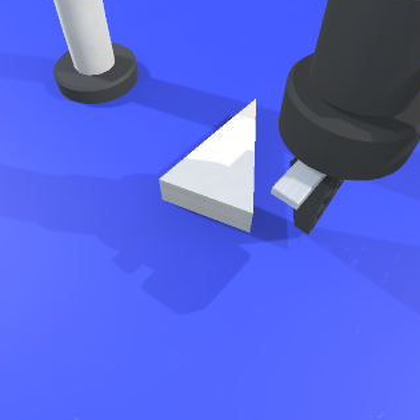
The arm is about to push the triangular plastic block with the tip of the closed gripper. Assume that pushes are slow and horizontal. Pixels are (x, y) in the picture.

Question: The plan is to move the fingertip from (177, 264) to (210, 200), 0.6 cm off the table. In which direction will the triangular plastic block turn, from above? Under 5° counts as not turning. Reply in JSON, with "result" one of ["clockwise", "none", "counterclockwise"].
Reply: {"result": "none"}
